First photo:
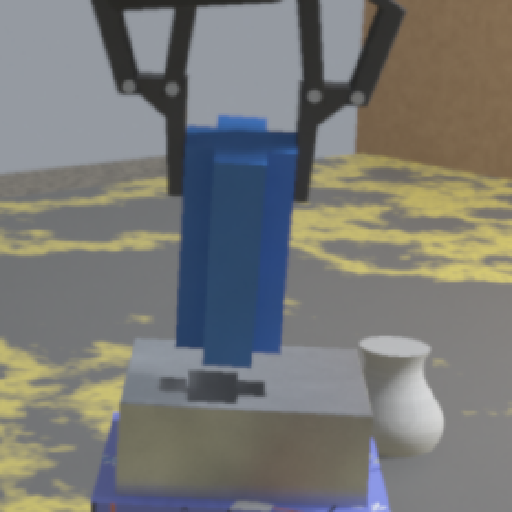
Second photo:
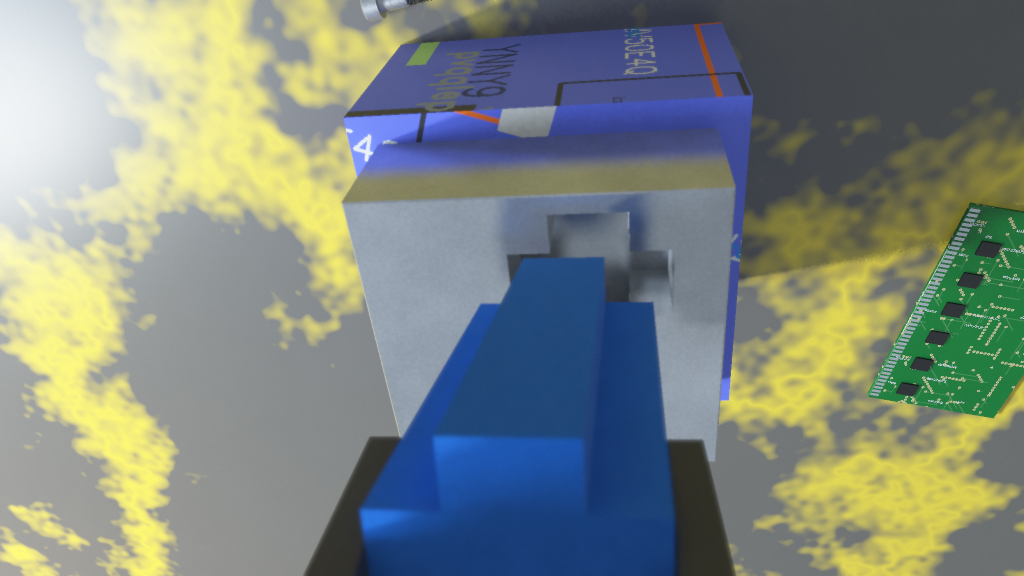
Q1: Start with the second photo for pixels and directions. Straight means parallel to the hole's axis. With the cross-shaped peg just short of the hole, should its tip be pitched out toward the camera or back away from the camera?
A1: Out toward the camera

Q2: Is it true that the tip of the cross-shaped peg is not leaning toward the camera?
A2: Yes

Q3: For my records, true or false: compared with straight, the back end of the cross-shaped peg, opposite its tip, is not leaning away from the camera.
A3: True

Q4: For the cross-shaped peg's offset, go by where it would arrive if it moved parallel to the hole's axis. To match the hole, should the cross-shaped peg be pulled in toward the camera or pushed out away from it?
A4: Pulled in

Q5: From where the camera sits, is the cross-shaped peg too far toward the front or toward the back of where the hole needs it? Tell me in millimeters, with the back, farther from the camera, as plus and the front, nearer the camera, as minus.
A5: +3 mm

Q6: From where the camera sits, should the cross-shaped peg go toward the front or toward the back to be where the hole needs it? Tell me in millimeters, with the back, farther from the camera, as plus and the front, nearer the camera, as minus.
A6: -3 mm

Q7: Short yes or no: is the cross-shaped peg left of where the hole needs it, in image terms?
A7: Yes

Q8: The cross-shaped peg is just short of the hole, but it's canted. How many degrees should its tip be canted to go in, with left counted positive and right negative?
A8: +2°

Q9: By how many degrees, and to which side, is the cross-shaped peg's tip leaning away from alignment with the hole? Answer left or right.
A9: 2 degrees, right
